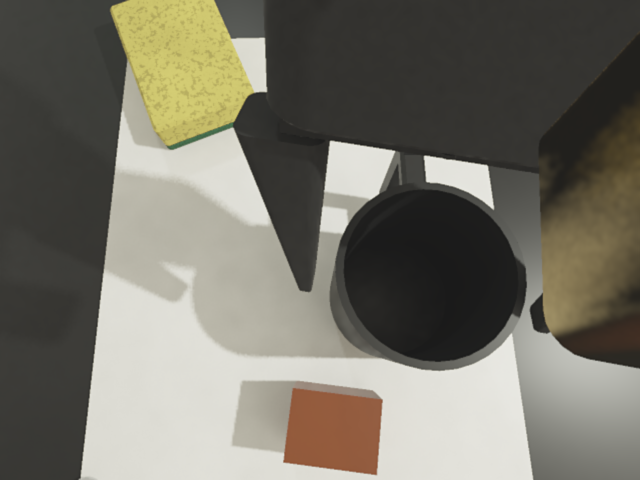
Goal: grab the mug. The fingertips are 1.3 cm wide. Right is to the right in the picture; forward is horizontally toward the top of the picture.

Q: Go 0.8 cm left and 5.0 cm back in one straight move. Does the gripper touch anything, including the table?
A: No
